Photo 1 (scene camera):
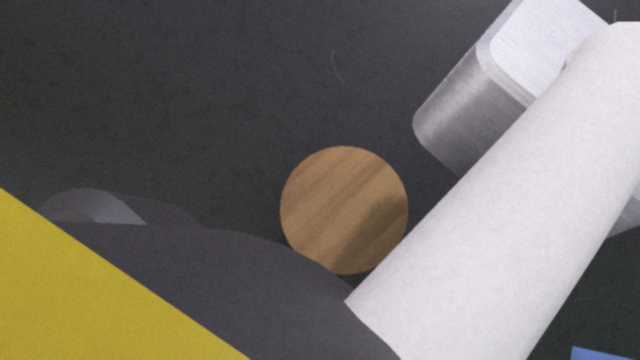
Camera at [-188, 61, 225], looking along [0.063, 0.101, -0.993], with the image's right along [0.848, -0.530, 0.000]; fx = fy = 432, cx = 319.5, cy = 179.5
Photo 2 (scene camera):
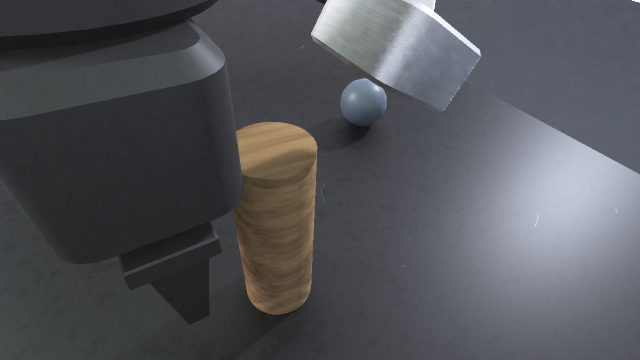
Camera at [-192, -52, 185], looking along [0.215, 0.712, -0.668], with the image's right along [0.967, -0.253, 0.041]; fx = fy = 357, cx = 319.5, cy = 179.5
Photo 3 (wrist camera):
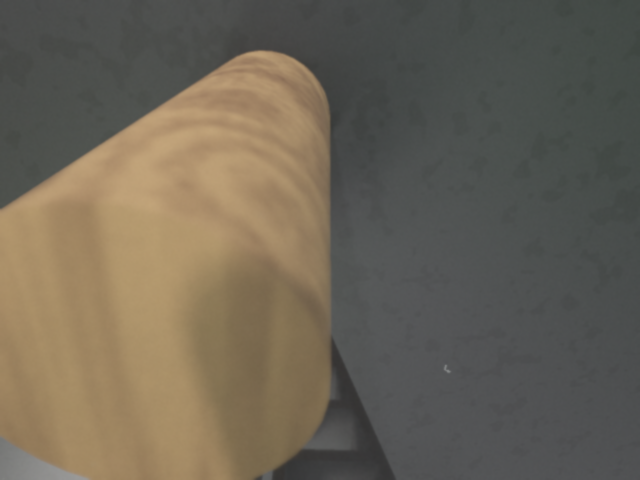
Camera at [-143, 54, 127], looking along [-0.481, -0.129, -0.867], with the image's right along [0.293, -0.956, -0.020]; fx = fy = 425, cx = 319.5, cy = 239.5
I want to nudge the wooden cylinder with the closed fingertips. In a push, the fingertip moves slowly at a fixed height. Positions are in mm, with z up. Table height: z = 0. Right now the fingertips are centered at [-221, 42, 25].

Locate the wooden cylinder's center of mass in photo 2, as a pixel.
[275, 228]
